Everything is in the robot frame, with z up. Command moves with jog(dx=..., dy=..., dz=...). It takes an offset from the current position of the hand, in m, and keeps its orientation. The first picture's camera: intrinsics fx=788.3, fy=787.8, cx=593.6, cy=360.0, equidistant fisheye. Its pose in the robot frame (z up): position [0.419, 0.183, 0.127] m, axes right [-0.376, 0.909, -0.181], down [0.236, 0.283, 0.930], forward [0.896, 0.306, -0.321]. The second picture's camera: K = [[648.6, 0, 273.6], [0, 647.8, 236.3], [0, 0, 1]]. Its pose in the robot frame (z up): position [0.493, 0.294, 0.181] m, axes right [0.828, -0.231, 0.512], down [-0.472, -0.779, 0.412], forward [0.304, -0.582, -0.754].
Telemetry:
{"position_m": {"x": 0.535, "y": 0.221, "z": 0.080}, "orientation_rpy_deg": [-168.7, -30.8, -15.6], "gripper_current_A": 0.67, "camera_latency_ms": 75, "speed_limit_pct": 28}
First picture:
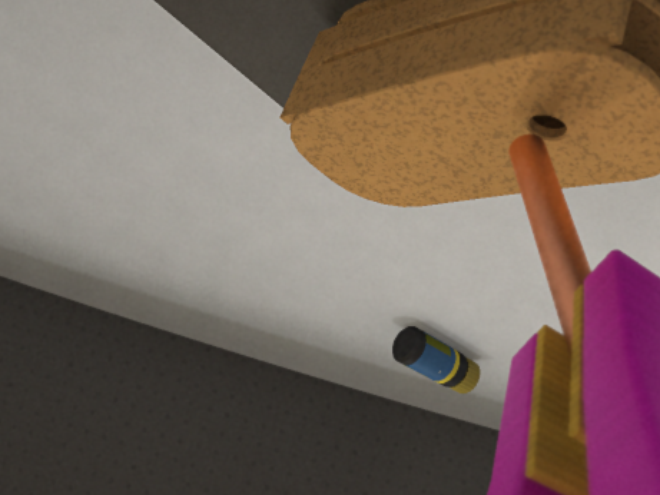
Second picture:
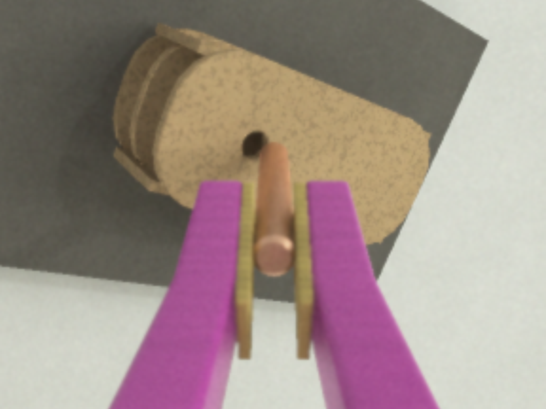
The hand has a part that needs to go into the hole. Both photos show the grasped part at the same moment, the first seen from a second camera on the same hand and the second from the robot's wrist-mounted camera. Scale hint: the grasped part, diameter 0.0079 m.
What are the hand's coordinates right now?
{"x": 0.535, "y": 0.221, "z": 0.080}
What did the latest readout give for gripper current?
0.67 A
